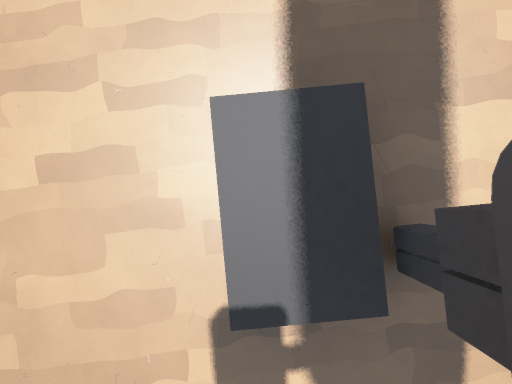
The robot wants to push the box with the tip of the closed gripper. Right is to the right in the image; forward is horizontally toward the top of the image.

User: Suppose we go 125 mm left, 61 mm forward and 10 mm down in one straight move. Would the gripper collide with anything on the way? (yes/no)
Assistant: yes
